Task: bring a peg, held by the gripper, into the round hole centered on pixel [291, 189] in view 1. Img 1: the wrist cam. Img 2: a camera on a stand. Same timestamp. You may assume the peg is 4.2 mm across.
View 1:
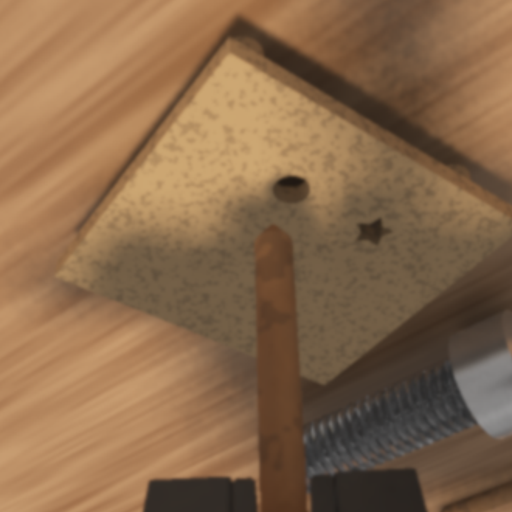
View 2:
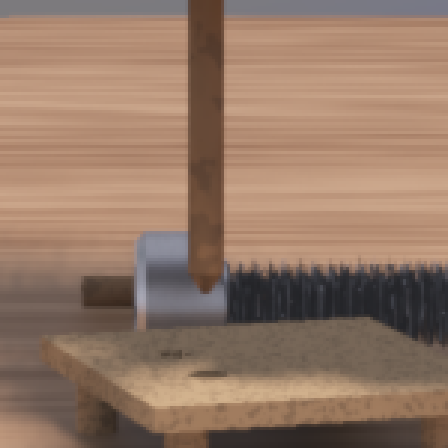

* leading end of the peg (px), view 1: (273,227)
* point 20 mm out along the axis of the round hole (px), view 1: (299,314)
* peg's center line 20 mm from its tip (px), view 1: (278,372)
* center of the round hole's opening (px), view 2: (208,374)
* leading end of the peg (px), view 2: (205,292)
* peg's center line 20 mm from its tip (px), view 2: (206,122)
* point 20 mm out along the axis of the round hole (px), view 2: (208,206)
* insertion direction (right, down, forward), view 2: [-0.01, 0.97, 0.26]
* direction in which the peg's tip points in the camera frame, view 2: [-0.01, 0.97, 0.26]
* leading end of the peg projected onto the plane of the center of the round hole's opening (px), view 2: (205,382)
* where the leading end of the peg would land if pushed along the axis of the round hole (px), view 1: (270,164)
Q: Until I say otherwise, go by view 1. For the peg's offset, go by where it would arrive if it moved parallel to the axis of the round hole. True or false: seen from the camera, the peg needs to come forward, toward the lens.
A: False
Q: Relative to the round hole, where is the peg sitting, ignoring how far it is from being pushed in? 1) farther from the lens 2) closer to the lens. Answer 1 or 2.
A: 2
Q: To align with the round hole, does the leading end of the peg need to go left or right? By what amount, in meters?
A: 0.002 m right
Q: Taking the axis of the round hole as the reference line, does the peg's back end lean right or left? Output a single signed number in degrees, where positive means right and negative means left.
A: 0
